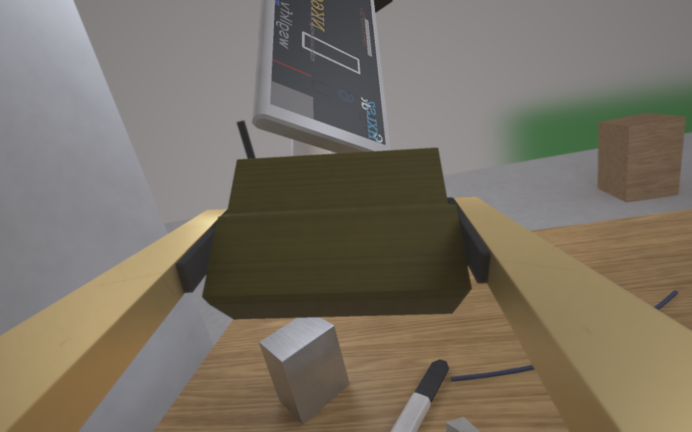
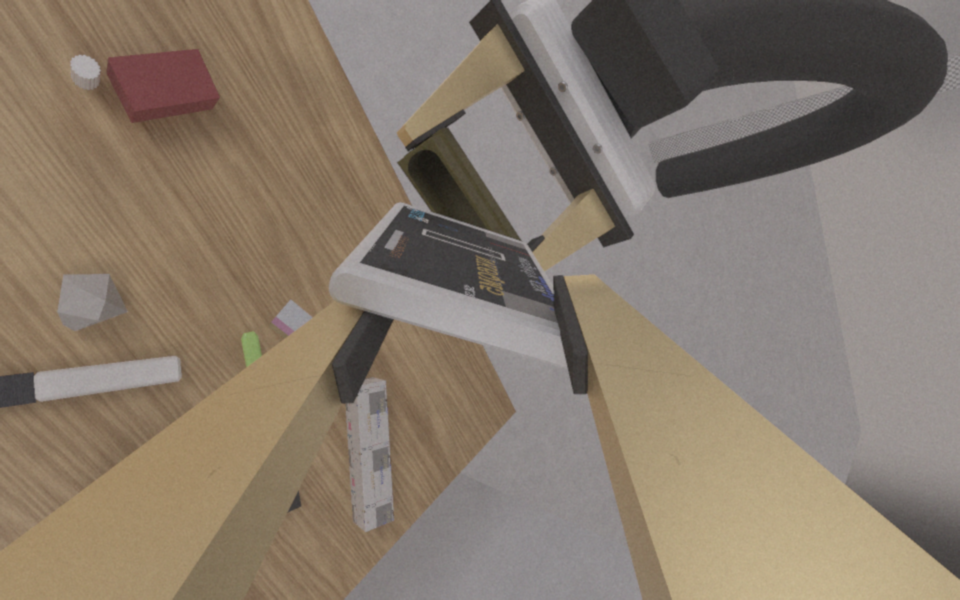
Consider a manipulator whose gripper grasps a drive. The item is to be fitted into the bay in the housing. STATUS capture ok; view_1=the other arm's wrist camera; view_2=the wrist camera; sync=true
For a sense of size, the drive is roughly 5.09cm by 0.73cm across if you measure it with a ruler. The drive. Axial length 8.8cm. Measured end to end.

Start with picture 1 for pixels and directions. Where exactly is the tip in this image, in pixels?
[328, 145]
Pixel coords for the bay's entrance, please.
[338, 168]
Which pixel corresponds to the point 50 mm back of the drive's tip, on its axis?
[325, 35]
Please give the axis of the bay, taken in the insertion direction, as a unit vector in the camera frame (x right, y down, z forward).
[0.01, 0.87, -0.49]
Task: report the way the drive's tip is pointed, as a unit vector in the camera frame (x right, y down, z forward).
[0.05, 0.92, -0.38]
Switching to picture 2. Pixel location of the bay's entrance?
[459, 218]
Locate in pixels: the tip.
[461, 232]
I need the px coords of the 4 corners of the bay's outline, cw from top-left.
[401, 163], [430, 143], [514, 269], [486, 286]
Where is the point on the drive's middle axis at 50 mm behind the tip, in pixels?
[462, 268]
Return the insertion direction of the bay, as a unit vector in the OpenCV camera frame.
[0.08, -0.37, 0.93]
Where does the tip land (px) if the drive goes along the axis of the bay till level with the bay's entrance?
[464, 225]
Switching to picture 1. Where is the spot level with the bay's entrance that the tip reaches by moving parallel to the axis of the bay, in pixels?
[327, 169]
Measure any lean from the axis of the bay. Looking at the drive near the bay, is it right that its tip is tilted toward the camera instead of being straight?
No
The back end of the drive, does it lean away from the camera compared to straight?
No
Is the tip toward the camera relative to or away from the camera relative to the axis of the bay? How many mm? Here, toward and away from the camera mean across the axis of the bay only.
away, 0.6 mm
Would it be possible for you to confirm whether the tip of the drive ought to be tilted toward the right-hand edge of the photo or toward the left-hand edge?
It ought to be tilted toward the left-hand edge.
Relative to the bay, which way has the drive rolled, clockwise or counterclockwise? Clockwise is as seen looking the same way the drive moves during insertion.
counterclockwise
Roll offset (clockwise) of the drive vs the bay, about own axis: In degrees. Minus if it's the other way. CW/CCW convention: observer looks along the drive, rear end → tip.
-38
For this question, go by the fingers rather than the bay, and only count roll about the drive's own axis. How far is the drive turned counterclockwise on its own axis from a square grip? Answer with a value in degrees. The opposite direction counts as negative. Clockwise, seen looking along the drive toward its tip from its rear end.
-23
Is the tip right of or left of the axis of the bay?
left
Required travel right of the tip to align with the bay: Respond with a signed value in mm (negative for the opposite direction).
3.2
